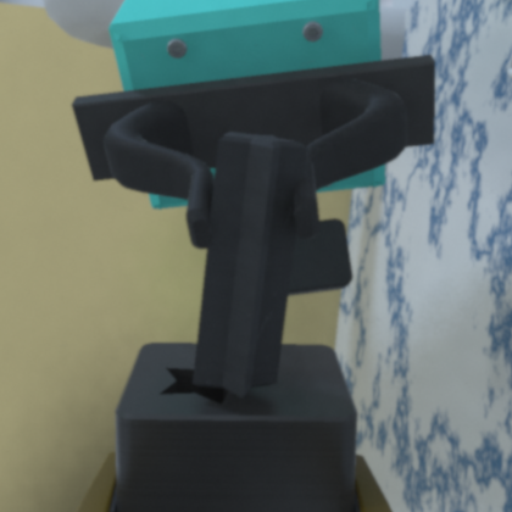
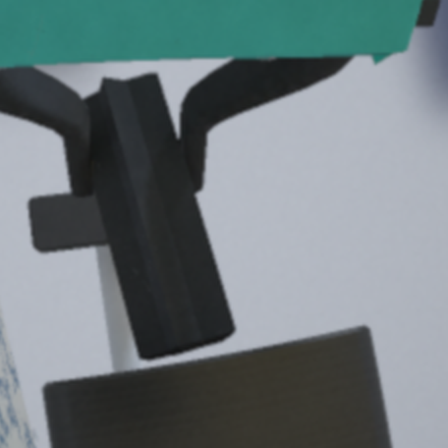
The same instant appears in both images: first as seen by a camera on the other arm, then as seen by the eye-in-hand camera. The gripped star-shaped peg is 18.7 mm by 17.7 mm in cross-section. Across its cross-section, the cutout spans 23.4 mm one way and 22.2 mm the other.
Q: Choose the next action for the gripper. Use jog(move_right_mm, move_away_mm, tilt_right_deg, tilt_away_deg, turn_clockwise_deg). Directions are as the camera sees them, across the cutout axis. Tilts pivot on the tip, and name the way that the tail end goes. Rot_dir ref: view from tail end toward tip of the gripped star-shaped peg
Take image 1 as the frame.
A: jog(-5.7, 5.0, -6, 2, -4)
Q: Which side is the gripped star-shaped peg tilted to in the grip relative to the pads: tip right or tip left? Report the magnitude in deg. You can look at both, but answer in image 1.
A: left, 13°
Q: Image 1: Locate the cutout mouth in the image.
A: [206, 381]
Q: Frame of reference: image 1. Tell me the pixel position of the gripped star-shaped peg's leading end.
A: [231, 380]
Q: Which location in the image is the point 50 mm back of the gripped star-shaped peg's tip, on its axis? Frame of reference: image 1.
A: [258, 154]
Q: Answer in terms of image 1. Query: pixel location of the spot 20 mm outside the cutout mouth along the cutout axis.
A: [206, 295]
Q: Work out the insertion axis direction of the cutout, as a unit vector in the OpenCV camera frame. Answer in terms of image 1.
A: [-0.01, 0.99, 0.15]
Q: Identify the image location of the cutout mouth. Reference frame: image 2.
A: [230, 355]
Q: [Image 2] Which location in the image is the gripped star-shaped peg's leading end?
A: [192, 349]
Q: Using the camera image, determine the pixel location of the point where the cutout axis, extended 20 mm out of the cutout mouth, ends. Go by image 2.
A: [210, 246]
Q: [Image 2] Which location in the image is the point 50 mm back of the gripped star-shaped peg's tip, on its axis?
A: [122, 105]
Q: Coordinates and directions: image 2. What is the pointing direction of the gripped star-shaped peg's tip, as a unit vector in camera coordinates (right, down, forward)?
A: [0.25, 0.90, -0.35]
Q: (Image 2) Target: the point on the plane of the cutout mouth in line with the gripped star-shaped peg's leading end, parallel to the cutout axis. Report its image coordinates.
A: [194, 362]
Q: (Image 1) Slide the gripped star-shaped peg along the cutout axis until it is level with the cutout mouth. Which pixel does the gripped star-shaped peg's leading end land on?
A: [231, 390]
